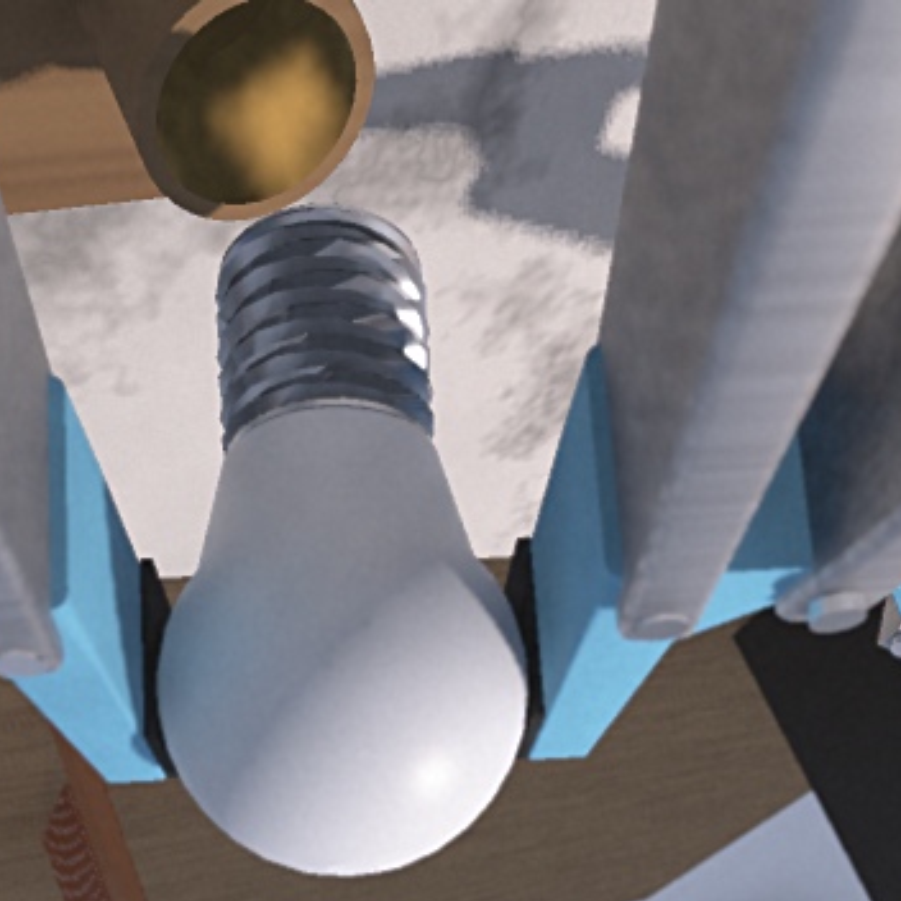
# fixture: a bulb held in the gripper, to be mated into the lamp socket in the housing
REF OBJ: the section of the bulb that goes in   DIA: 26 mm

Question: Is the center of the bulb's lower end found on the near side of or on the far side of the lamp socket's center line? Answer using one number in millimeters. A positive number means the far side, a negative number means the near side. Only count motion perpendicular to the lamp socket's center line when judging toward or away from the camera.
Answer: 3
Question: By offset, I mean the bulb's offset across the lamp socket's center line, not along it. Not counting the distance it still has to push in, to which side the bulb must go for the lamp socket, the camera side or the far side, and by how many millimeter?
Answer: To the camera side, 3 mm.
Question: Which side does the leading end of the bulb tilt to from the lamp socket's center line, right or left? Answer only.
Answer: Right
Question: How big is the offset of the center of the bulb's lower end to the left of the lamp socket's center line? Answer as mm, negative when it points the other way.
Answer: 2
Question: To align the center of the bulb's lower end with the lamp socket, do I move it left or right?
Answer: Right
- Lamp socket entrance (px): (257, 108)
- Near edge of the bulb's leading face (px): (287, 208)
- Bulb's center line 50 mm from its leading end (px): (341, 665)
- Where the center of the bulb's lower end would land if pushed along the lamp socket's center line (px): (253, 134)
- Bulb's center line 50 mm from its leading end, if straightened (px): (479, 621)
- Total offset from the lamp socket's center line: 3 mm
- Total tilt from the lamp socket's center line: 19.0 deg
